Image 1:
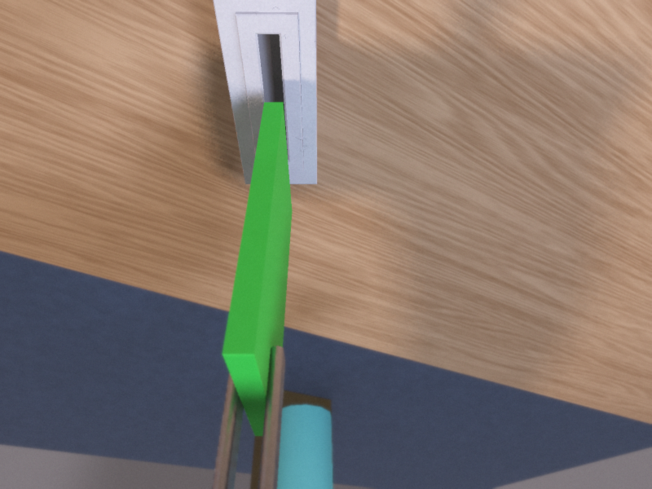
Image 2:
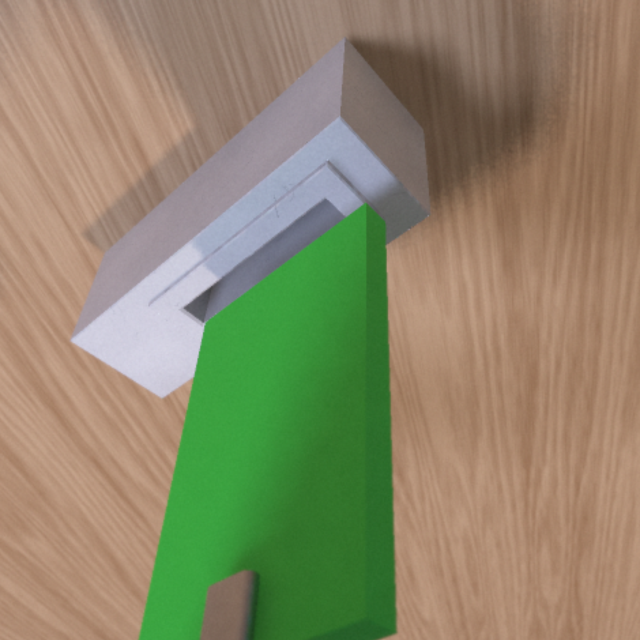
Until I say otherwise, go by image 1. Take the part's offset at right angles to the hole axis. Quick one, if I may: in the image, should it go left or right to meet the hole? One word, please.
left
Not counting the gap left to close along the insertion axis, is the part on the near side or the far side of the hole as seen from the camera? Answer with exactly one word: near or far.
far
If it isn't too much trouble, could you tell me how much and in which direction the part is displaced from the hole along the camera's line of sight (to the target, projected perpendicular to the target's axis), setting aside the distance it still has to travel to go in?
13 mm away from the camera
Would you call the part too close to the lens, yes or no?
No
